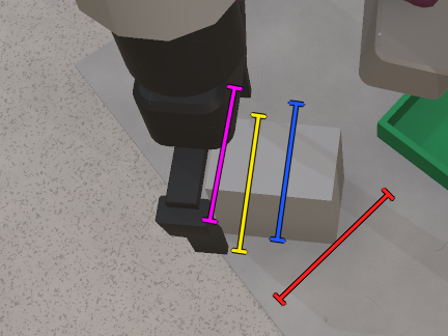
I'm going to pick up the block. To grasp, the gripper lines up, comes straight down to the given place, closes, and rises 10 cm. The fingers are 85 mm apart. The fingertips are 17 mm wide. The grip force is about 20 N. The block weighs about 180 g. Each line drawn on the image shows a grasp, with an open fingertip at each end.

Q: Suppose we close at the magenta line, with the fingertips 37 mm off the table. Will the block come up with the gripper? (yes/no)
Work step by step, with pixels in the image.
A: Open fingertips: (209, 220) and (234, 87)
Way in: clear.
The fingers overlap it by 32 mm from their tips.
Width at the pads: 44 mm
Once gripped, the pads press on it about 5° from head-on.
Weight: about 180 g
Center of mass: (278, 182), 33 mm horizontally from the middle of where it's gripped
The pads can hold that.
Answer: yes
